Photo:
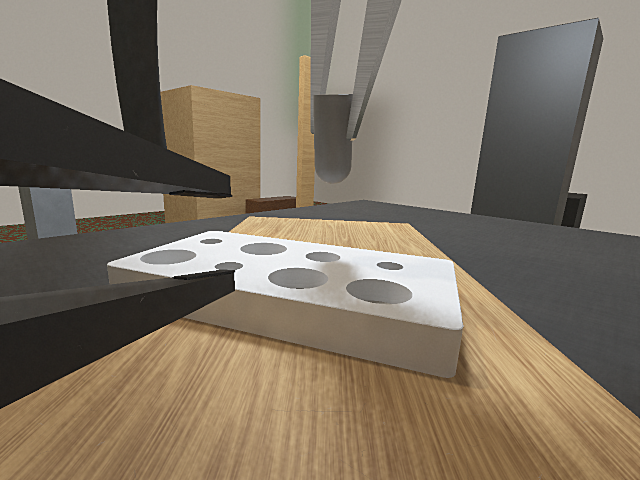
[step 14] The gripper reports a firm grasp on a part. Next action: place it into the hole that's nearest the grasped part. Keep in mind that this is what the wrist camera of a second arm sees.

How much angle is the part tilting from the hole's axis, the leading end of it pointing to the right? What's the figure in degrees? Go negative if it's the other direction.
3
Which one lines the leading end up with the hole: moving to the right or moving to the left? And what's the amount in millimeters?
4.8 mm left
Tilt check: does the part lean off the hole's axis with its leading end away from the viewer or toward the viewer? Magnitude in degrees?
10° away
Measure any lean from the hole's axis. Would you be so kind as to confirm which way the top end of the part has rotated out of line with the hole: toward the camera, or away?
Toward
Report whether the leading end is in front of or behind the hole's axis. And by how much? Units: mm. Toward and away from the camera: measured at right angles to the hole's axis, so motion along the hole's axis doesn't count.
Hard to tell from this view: somewhere between 2.0 mm behind and 14.0 mm behind. A closer look or another angle would help.
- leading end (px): [332, 183]
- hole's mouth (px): [322, 256]
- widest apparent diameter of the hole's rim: 35 px
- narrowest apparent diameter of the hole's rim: 10 px
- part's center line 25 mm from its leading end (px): [333, 148]
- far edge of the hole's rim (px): [323, 251]
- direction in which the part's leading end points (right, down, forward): [0.02, 0.91, 0.41]
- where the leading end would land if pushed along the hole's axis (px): [329, 254]
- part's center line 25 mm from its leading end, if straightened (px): [334, 148]
